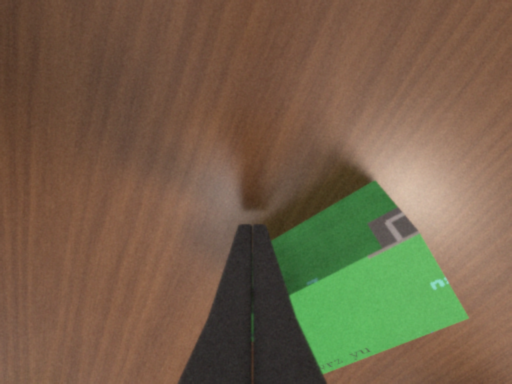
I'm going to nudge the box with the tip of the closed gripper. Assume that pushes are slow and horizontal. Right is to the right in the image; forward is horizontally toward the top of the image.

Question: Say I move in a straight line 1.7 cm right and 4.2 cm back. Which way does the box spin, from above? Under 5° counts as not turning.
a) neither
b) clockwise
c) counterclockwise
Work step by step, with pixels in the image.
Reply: The push goes from [252, 230] to [288, 298].
In the image, it goes mostly down.
The center of mass is at [337, 286]. Projected to the push's height, it's at [334, 276].
The push's line passes left of the center of mass.
Pushing down, left of the center of mass, turns it counterclockwise.
Answer: c
